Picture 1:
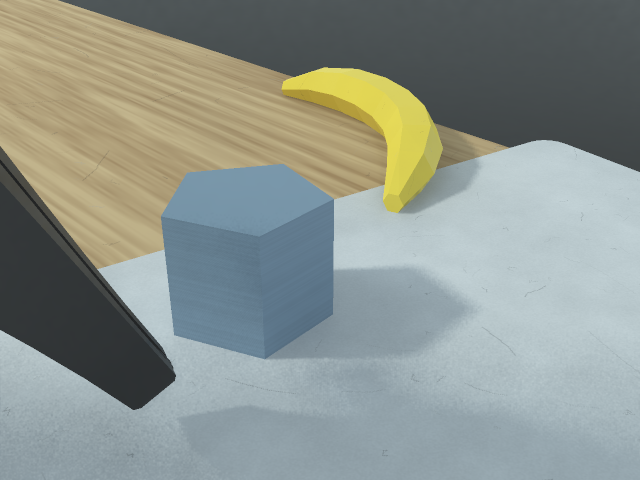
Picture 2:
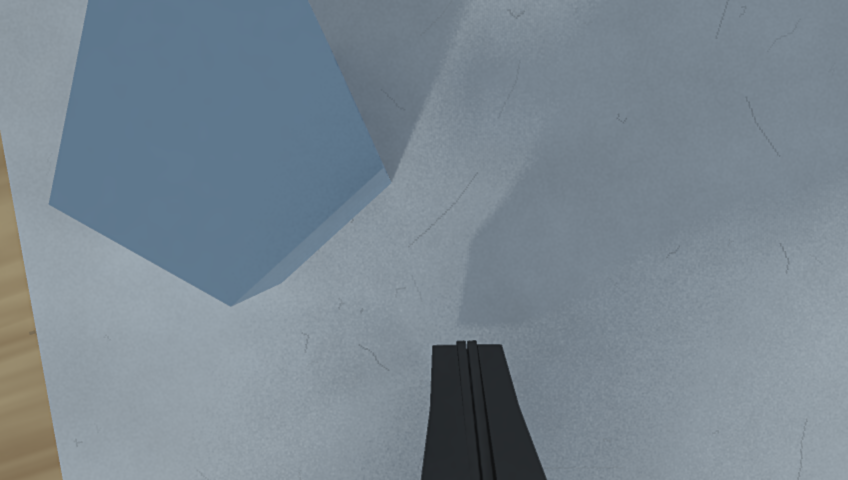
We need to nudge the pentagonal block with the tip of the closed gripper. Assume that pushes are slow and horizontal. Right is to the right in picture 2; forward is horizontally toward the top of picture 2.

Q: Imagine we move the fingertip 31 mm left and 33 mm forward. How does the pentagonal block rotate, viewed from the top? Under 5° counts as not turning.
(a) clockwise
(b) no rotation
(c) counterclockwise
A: b
